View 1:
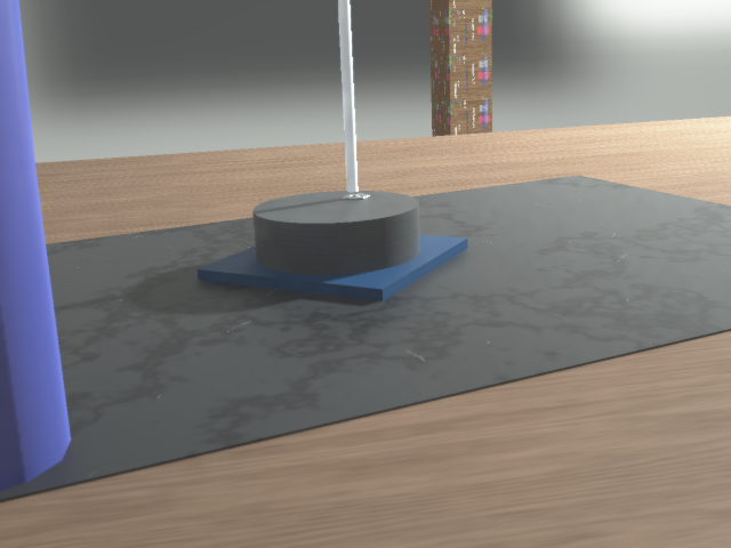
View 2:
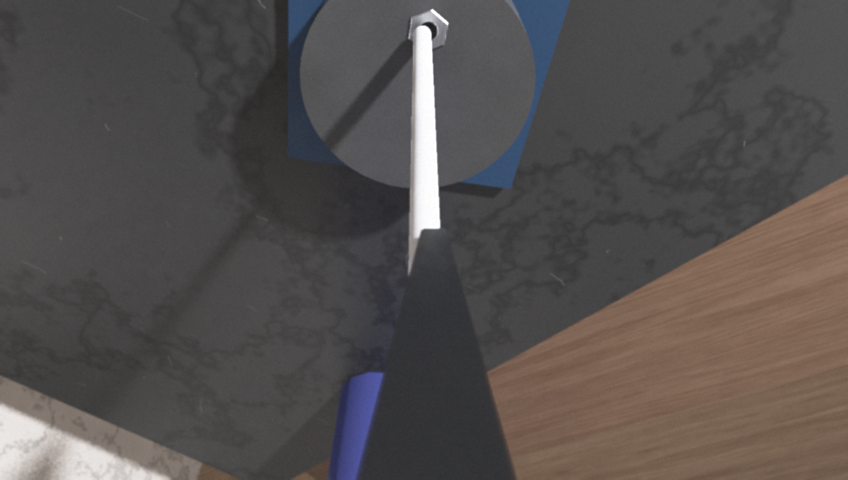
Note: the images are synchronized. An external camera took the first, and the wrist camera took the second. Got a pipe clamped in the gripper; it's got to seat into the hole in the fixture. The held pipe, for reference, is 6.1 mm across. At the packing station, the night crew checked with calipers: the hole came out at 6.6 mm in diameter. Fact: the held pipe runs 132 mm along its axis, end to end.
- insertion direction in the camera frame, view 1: [0.04, 0.96, 0.27]
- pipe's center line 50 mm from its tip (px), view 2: (423, 101)
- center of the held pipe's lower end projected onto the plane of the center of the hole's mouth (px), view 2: (422, 32)
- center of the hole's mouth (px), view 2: (428, 31)
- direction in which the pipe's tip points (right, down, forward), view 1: [0.04, 0.95, 0.31]

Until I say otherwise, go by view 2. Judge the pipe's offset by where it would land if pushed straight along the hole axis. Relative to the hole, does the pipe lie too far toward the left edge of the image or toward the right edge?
It lies too far toward the left edge.

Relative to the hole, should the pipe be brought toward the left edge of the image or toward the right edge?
It should be brought toward the right edge.
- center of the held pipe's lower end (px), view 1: (352, 191)
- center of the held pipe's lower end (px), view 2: (422, 34)
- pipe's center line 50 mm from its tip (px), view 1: (348, 100)
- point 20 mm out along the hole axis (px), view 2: (428, 51)
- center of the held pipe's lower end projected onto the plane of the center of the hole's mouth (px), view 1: (352, 195)
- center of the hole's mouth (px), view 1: (356, 195)

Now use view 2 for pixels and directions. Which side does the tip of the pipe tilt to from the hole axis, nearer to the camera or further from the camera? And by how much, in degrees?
nearer, 2°

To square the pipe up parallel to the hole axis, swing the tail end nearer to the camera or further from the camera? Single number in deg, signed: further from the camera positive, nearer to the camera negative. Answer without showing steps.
-2
